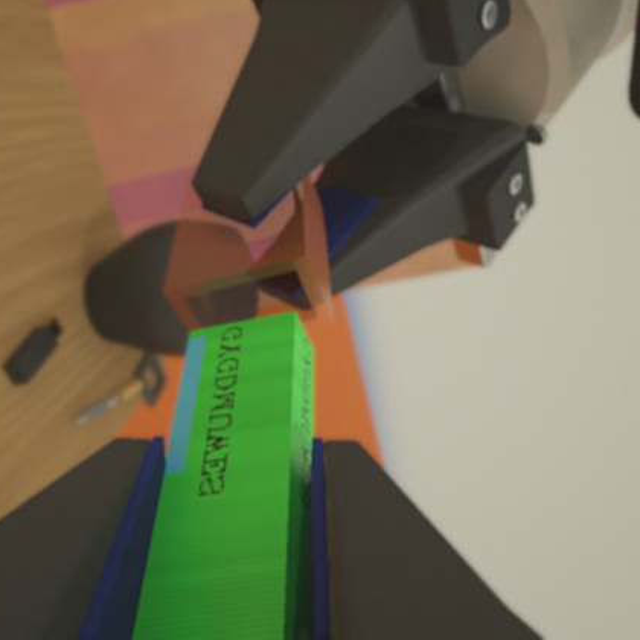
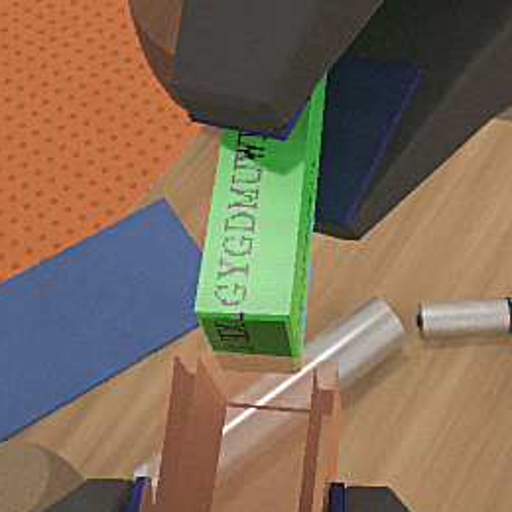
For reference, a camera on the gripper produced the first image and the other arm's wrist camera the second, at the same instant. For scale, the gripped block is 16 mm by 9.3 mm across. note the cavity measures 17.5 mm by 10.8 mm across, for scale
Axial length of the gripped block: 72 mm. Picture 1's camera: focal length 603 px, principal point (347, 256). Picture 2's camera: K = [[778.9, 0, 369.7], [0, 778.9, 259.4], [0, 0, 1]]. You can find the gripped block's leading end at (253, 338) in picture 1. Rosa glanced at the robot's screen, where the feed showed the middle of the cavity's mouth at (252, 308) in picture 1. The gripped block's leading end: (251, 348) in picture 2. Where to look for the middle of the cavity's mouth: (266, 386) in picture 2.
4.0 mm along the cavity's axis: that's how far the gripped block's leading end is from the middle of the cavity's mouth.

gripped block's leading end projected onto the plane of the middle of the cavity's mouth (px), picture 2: (245, 385)
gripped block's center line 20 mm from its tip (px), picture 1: (241, 463)
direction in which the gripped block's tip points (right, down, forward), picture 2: [-0.04, 0.88, -0.47]

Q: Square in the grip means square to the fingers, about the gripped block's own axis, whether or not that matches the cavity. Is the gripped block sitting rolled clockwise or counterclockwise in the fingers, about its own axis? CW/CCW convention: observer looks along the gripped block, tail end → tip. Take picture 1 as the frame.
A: counterclockwise
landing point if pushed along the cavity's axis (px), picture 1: (254, 318)

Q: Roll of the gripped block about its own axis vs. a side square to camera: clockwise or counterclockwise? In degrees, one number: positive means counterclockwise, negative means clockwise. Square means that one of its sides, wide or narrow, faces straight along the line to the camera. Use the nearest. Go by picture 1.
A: 24

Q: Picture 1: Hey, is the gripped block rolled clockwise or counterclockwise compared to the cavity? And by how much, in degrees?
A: 0°

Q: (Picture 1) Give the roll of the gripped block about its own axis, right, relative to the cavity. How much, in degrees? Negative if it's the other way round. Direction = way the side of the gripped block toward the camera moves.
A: 0

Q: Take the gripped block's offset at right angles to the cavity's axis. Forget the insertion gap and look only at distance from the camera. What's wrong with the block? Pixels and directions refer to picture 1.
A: Too far from the camera.

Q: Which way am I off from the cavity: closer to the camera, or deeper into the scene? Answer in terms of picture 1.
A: Deeper into the scene.
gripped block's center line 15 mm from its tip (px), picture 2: (266, 225)
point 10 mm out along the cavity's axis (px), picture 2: (279, 295)
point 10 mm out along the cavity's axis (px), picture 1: (249, 359)

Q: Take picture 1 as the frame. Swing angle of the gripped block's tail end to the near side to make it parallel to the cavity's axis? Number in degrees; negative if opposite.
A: 3
